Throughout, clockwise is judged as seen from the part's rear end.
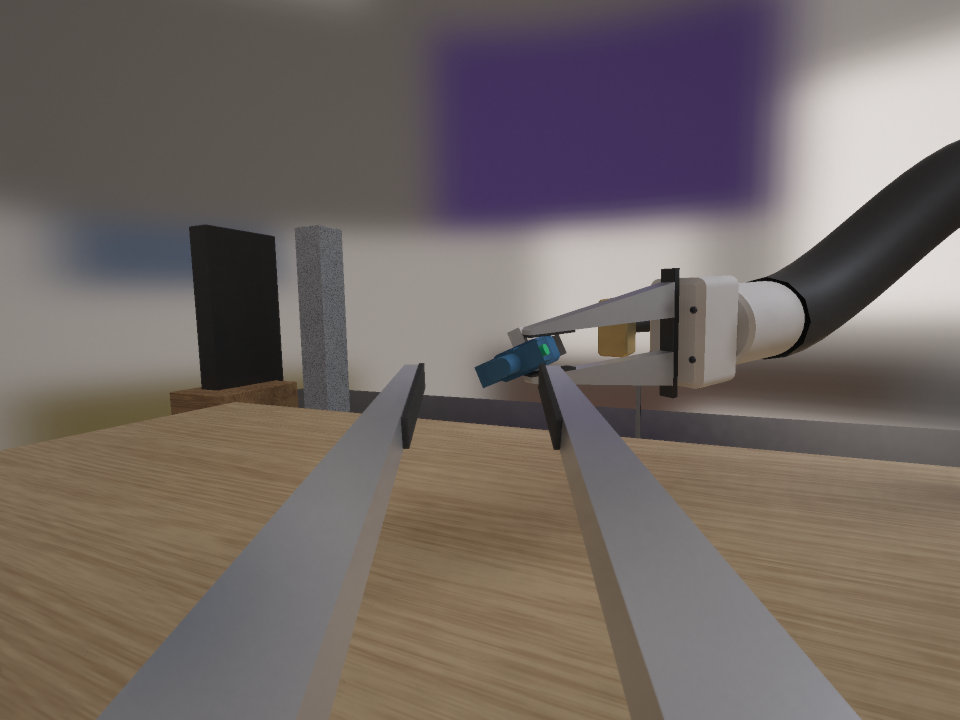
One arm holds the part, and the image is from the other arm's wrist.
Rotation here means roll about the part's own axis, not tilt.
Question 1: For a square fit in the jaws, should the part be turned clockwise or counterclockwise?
counterclockwise

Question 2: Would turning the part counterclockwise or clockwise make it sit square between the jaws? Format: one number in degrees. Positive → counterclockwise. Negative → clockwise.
23
